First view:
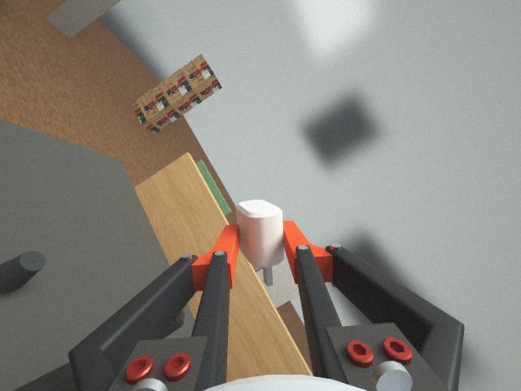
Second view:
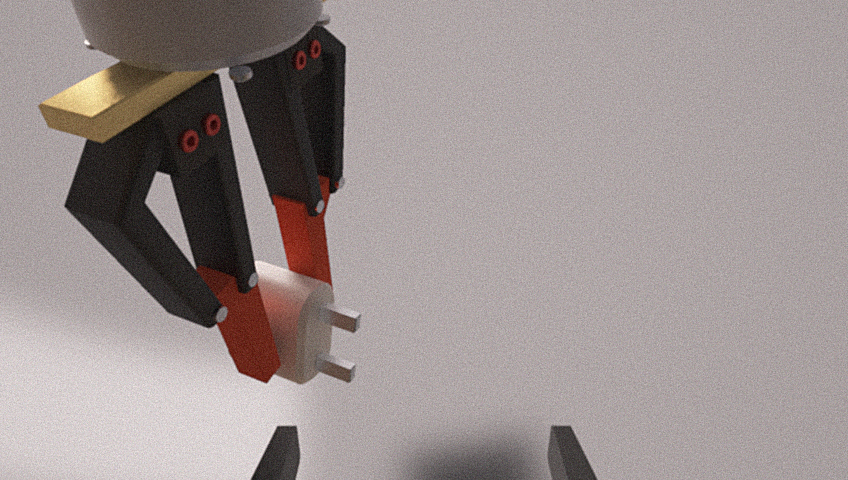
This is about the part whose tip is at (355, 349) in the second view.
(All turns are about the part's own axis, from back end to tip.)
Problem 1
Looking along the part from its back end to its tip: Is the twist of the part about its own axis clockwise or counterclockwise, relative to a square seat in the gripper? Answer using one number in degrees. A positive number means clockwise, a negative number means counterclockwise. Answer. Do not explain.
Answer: -20
